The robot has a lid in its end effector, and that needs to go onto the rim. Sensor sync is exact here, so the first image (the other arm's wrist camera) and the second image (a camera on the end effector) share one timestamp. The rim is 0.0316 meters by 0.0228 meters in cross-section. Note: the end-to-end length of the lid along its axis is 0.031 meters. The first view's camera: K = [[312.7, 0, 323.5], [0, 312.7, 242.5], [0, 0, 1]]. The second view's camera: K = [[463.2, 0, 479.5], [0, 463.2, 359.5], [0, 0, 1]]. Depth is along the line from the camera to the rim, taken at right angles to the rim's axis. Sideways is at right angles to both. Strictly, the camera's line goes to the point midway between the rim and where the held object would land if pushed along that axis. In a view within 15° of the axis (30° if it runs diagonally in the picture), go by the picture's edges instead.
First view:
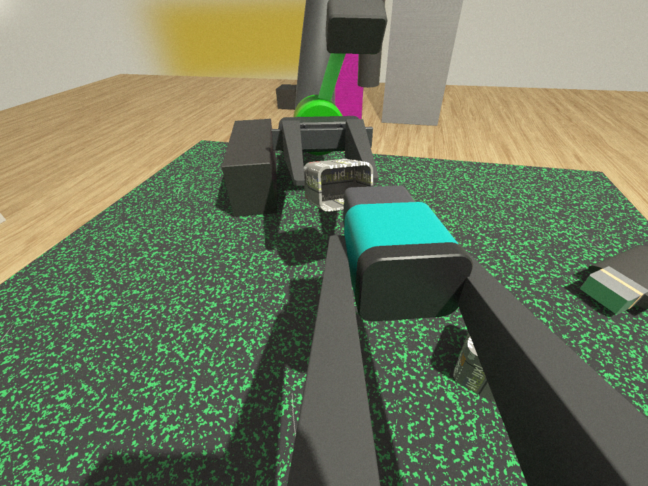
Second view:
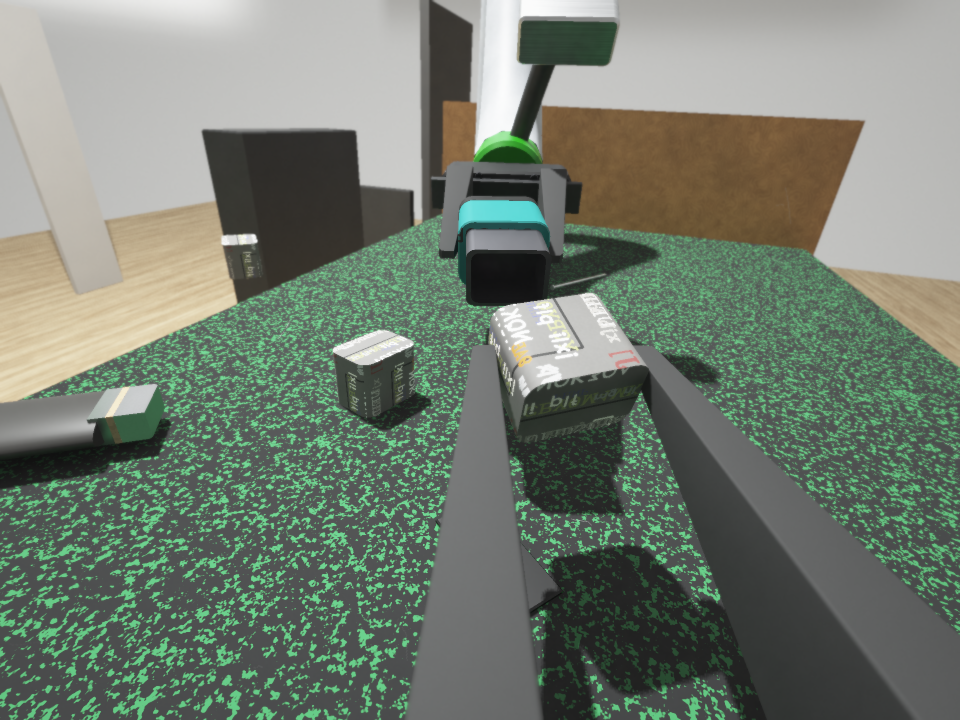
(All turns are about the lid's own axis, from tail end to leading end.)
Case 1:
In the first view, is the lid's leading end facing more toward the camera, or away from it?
Toward
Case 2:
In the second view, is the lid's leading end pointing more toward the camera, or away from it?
Away
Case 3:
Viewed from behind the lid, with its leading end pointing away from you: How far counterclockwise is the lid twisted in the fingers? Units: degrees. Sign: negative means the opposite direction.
-2.0
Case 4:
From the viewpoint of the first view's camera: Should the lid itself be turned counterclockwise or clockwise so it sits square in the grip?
Clockwise
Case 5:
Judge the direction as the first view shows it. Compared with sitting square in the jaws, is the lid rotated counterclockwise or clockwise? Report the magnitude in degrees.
Counterclockwise, 2.0°
